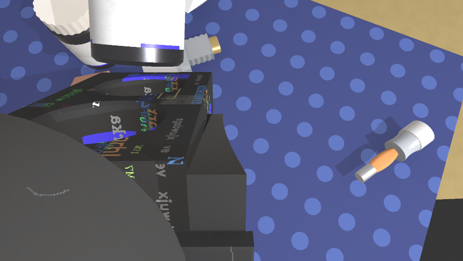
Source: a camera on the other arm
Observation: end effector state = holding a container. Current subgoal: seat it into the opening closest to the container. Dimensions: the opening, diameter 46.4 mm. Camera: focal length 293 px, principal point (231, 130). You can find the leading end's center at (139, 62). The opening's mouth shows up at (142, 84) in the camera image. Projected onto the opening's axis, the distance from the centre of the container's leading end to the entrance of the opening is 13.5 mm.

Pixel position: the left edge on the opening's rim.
(97, 87)

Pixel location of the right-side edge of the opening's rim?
(183, 82)

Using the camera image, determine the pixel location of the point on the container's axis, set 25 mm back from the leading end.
(138, 10)

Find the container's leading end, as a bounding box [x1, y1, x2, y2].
[96, 59, 179, 66]

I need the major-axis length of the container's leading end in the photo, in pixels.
83 px

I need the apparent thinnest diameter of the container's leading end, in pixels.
6 px

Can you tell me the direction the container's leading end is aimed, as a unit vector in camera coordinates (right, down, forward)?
[-0.08, 0.96, 0.27]

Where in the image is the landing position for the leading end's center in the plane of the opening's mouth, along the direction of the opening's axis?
(142, 88)

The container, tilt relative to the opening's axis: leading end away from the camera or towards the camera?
towards

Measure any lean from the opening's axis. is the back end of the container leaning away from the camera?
yes

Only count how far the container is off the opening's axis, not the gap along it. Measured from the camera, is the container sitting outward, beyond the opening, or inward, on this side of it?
Inward

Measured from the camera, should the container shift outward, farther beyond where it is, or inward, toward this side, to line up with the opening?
Outward

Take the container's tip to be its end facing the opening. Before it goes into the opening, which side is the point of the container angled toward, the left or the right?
It's angled toward the left.

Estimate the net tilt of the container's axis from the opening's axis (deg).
7 deg
